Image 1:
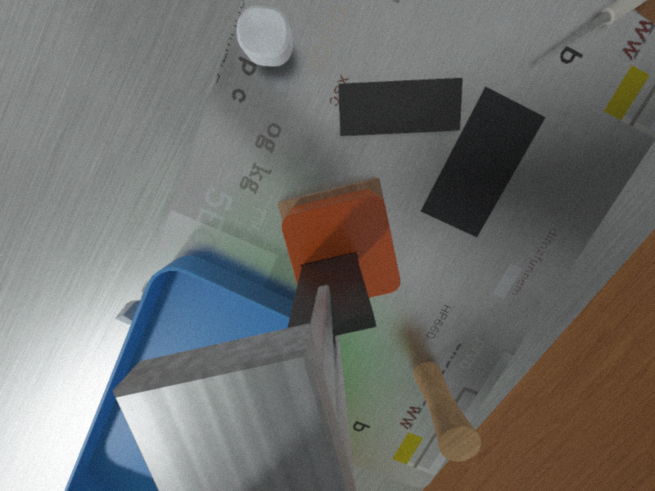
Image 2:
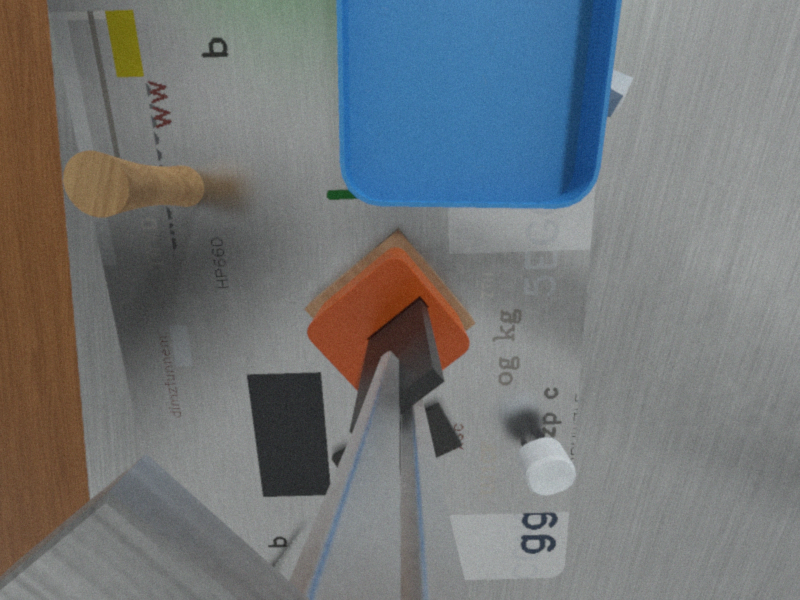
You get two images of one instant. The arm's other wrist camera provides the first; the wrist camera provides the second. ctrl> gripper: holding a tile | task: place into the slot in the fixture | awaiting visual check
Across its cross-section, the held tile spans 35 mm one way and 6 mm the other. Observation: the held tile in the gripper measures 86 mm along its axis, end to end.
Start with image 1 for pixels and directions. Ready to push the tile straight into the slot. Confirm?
Yes. It's lined up and straight, so slide it straight in.
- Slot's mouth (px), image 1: [329, 263]
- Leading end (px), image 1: [329, 263]
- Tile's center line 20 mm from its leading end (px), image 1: [330, 274]
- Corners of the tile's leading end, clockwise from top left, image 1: [301, 265], [355, 252], [357, 261], [304, 274]
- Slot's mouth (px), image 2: [397, 323]
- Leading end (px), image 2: [397, 324]
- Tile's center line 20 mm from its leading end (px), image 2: [397, 337]
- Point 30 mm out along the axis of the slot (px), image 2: [396, 343]
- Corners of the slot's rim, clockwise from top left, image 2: [366, 339], [419, 296], [429, 307], [375, 349]
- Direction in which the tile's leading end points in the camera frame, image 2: [0.00, -0.25, 0.97]
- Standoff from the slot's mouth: 1.2 mm
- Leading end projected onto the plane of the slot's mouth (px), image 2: [397, 323]
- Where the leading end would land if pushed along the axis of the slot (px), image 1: [329, 263]
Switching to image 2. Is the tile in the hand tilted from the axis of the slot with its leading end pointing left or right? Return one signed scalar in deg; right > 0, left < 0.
0
